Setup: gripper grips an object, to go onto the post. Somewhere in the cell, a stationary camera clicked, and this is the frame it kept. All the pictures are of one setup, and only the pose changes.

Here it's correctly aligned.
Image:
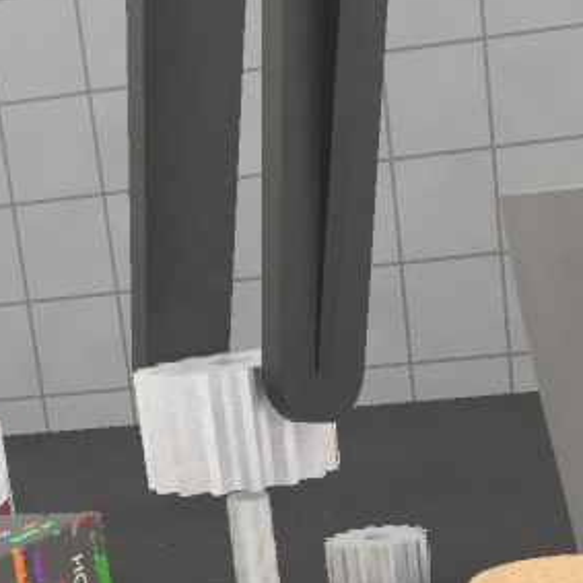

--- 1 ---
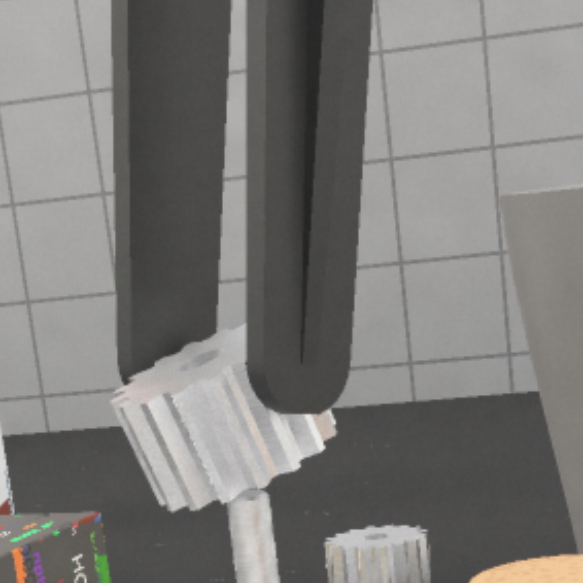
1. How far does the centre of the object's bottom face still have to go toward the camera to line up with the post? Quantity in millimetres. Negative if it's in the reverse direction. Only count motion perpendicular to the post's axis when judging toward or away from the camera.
-1
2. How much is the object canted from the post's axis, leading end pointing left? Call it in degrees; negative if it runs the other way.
-17
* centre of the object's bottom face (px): (247, 463)
